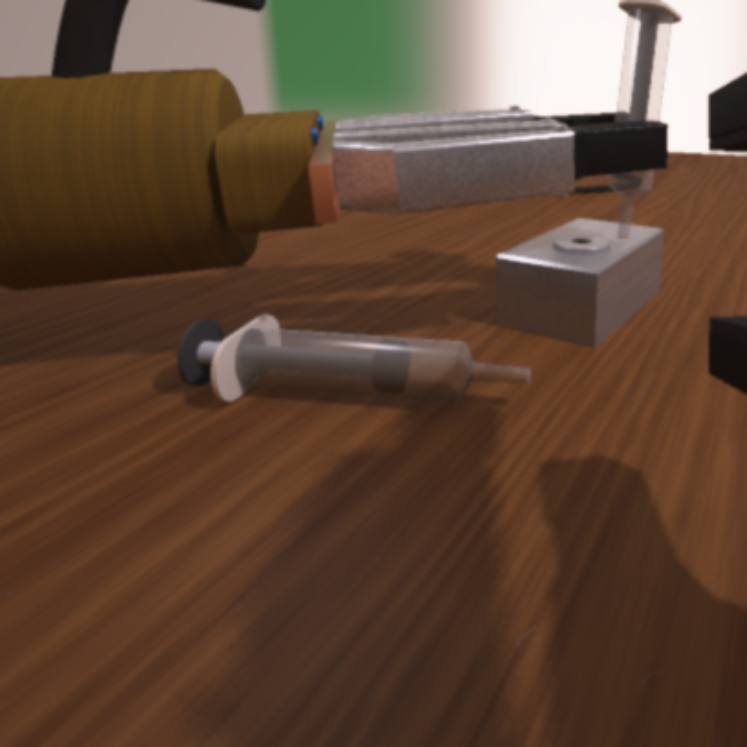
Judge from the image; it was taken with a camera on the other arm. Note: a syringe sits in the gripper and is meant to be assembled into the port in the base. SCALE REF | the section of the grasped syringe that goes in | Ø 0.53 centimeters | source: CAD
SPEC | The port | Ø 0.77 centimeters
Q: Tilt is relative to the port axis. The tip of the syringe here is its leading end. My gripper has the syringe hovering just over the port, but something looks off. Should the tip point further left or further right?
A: Further right.
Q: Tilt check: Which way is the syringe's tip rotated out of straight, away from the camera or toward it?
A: The tip is rotated 8° toward the camera.
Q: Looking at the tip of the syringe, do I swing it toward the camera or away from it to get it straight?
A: Away
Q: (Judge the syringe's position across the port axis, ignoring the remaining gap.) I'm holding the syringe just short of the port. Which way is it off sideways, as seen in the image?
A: Right.
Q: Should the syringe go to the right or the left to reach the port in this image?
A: The left
